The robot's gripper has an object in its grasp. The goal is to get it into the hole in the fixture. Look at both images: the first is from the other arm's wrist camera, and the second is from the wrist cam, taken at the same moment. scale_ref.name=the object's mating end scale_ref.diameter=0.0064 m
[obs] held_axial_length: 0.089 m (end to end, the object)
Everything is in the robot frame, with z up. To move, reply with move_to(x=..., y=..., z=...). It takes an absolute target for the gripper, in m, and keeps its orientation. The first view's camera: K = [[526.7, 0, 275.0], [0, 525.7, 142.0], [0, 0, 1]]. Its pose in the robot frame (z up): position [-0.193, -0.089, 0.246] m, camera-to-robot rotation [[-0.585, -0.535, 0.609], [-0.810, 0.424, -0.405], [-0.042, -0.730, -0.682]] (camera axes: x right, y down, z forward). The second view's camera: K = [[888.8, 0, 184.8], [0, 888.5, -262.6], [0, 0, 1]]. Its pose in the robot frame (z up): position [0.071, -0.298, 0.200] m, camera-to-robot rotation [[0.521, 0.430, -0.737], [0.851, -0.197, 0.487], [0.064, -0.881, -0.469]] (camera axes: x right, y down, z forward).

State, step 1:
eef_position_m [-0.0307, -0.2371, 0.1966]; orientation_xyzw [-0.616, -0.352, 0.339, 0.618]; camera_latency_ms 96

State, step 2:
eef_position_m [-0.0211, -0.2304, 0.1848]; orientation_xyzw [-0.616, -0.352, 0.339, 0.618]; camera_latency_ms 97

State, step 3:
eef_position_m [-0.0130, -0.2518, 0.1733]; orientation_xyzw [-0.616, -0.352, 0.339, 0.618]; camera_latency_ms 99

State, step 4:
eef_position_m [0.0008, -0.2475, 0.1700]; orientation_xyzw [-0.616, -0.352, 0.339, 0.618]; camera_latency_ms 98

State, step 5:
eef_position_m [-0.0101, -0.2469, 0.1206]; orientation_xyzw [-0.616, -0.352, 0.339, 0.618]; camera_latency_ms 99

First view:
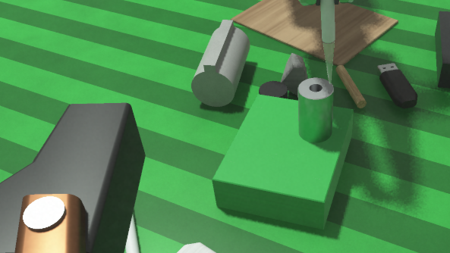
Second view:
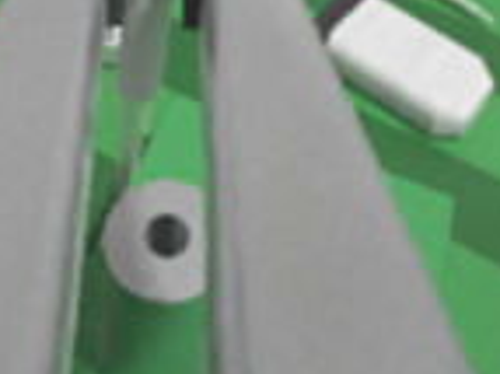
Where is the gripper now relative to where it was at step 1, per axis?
[0.0206, -0.0098, -0.0760]
